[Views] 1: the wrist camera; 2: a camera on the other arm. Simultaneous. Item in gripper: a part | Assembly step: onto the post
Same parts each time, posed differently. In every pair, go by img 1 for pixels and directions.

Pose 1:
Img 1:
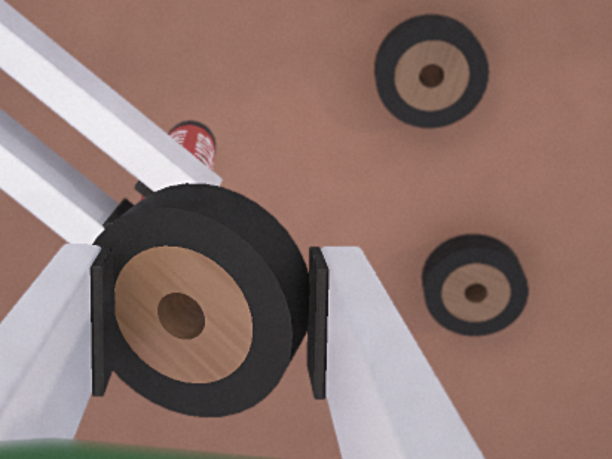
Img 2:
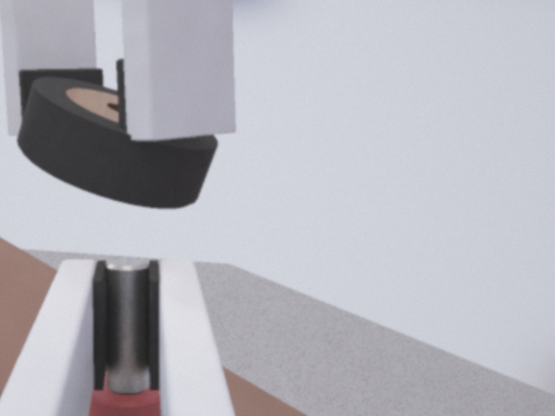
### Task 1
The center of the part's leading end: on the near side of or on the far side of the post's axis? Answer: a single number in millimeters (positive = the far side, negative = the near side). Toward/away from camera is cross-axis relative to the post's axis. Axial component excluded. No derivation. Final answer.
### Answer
0.8
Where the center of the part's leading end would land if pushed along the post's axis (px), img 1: (212, 252)

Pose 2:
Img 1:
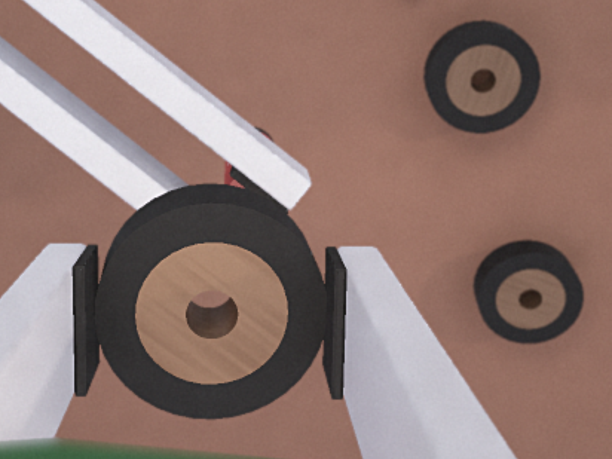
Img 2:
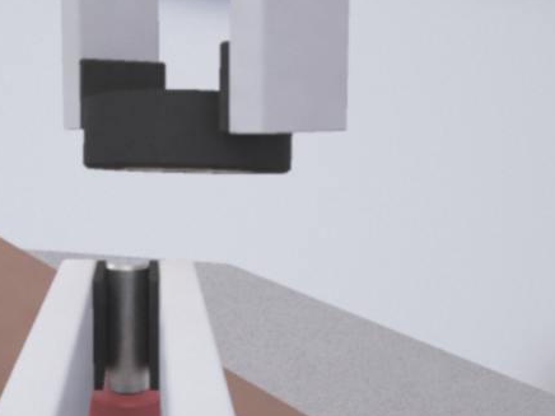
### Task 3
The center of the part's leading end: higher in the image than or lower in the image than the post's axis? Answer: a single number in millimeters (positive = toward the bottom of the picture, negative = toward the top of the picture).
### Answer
6.7
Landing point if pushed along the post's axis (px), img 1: (212, 257)

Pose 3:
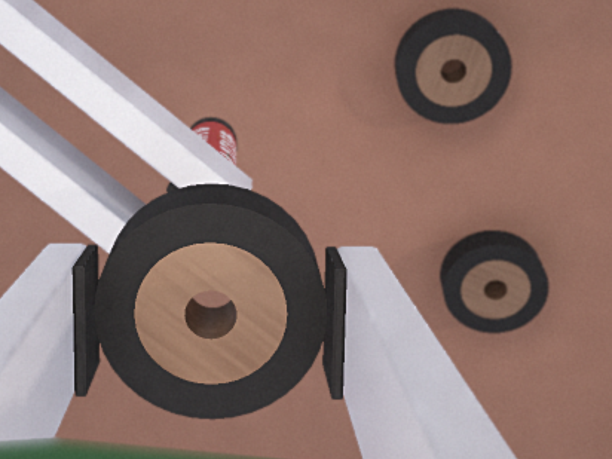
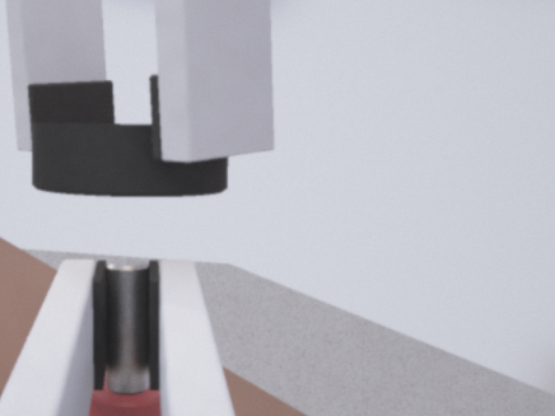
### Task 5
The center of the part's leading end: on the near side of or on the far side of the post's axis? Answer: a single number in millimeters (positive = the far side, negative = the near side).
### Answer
3.0
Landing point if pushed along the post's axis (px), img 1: (214, 259)

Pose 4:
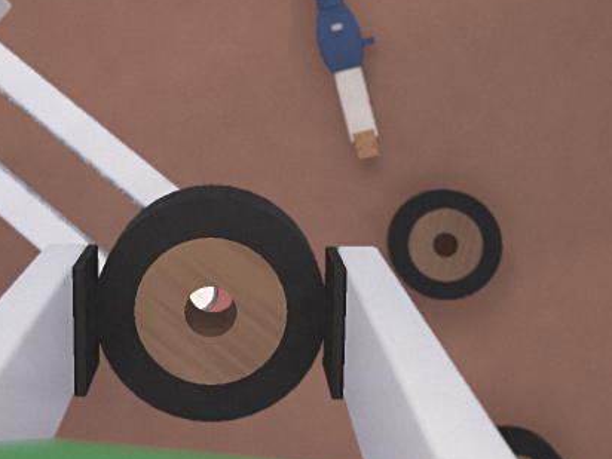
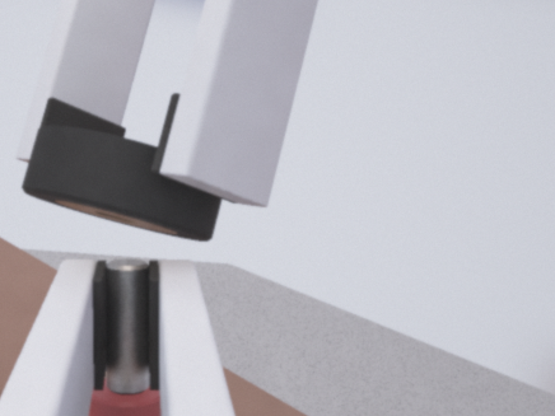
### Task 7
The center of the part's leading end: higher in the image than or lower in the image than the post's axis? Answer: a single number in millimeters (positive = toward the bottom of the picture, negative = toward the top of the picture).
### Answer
-0.1
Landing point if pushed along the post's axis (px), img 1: (213, 290)

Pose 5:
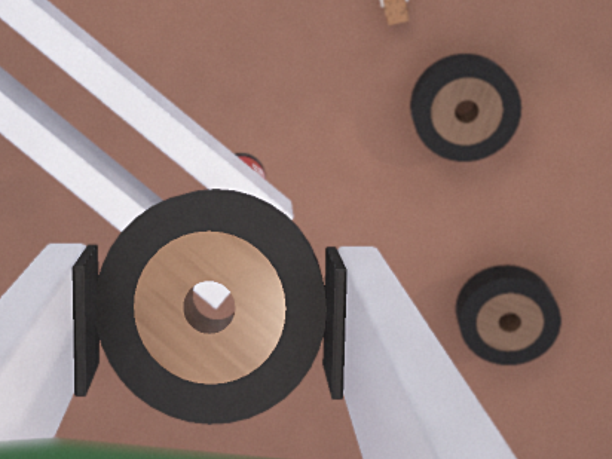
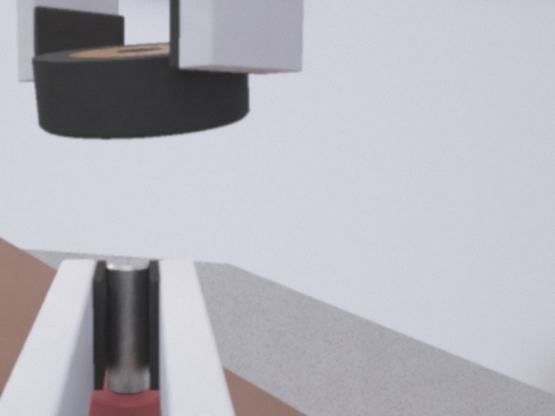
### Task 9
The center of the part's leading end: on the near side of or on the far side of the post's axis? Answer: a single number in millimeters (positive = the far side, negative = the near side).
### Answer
-0.2
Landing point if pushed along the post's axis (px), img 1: (219, 255)
